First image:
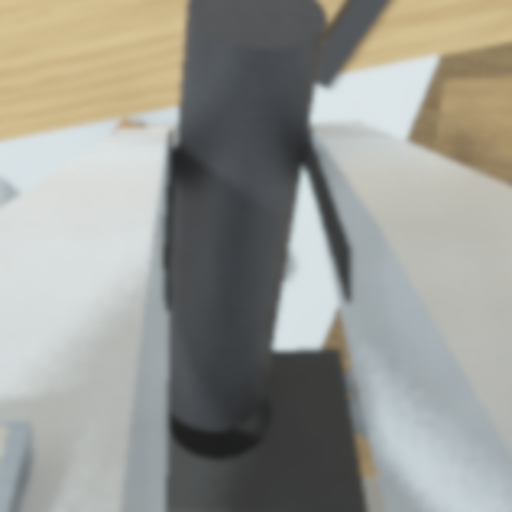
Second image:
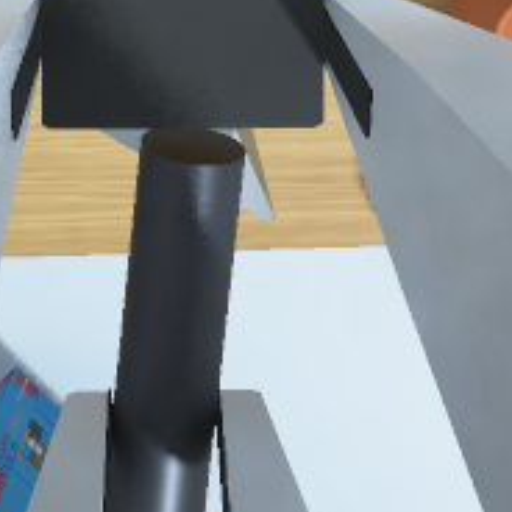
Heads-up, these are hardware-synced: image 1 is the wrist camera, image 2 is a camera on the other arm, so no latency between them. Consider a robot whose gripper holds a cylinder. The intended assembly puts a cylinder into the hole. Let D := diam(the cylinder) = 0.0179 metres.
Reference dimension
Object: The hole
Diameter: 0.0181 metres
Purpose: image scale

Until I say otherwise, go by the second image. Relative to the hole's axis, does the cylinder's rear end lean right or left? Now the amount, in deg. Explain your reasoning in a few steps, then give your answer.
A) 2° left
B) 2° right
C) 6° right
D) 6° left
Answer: Leading end at [193, 144]
50 mm back along its center line: [162, 423]
If it were straight, that would be at [193, 430]
The difference has a component of 30.9 px left
At about 5.77 px/mm, that's 30.9 / 5.77 = 5.4 mm
Its rear end leans asin(5.4 / 50) = 6° that way, so its leading end points right
Answer: D
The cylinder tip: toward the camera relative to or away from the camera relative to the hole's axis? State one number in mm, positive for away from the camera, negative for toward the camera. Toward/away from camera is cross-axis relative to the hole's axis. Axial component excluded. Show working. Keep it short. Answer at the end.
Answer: The second image: leading end at [193, 144], hole at [187, 96]
The first image: leading end at [211, 383], hole at [218, 411]
Let g be the gap along the axis, d the offset away from the second image's camera, and s the offset to the right in the second image
s ≈ 0.9 mm
In the second image it looks 8.0 mm out along the axis: 0.96 g - 0.27 d = 8.0
In the first image it looks 4.3 mm out along the axis: 0.59 g + 0.81 d - 0.05 s = 4.3
Solving: g = 8.2 mm, d = -0.6 mm
Answer: -0.6
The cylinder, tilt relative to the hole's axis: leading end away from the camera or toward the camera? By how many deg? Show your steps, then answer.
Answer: Leading end at [193, 144]
50 mm back along its center line: [162, 423]
If it were straight, that would be at [193, 430]
The difference has a component of 4.5 px away from the camera
At about 3.78 px/mm, that's 4.5 / 3.78 = 1.2 mm
Its rear end leans asin(1.2 / 50) = 1° that way, so its leading end points toward the camera
Answer: 1° toward
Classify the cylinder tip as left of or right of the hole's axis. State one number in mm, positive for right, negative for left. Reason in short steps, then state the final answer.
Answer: Leading end at [193, 144], hole at [187, 96]
Gap along the axis ≈ 8.1 mm
Pushed straight in, it lands at [193, 97]
Its miss has a component of 5.2 px right
Scale that way ≈ 5.89 px/mm
Offset = 5.2 / 5.89 = 0.9 mm
Answer: +0.9
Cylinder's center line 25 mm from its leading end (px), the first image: [225, 273]
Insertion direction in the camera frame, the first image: [0.04, 0.83, 0.56]
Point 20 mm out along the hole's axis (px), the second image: [188, 211]
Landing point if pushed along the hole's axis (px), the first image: [213, 414]
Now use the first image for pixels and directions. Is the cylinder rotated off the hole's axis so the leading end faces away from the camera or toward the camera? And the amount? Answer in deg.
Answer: 2° toward
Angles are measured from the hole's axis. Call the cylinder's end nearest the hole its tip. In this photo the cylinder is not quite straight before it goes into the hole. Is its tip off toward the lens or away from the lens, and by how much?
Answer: Toward the lens, 2°
